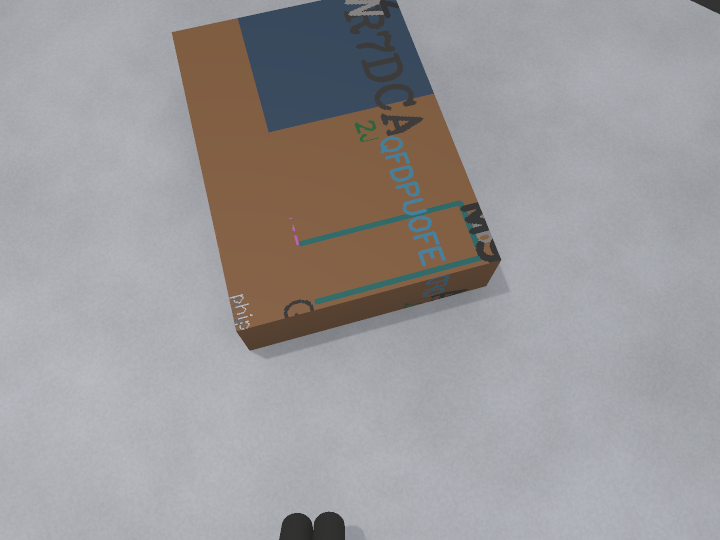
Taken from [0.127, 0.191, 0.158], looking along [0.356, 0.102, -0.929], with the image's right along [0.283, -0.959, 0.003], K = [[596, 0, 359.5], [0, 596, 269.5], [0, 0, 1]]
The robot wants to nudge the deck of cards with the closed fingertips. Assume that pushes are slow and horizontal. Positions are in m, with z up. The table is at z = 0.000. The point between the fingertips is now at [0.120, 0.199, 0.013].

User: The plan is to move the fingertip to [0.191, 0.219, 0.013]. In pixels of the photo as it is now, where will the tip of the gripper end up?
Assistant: [323, 227]

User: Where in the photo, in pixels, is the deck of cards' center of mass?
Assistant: [324, 155]

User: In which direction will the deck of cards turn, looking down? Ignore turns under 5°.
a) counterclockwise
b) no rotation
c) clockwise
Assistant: b

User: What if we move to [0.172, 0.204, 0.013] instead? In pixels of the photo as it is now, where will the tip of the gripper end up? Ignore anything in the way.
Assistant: [359, 306]

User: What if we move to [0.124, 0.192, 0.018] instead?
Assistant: [346, 516]

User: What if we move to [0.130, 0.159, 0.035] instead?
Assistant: [523, 538]

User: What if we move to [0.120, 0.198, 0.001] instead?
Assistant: [320, 527]
